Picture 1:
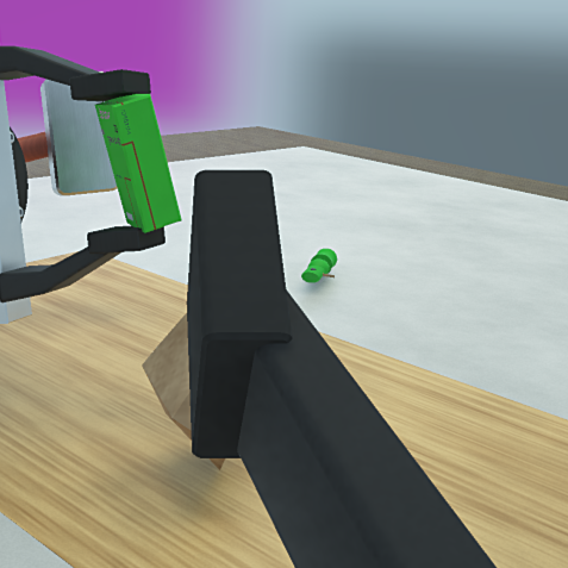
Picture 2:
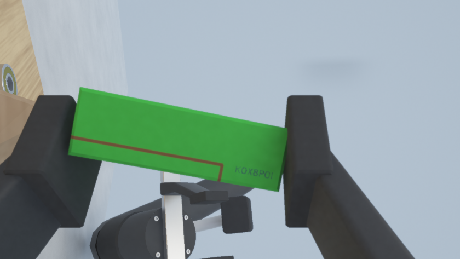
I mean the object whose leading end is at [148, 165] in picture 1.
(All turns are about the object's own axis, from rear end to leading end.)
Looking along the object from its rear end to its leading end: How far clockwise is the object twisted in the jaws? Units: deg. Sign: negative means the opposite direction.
11

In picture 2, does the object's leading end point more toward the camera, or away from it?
away

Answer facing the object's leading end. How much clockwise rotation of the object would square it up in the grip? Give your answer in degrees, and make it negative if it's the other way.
11

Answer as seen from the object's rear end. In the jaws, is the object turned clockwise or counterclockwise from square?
clockwise

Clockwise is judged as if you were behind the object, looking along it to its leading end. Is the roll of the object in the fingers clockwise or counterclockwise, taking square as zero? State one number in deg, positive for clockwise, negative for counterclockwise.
11
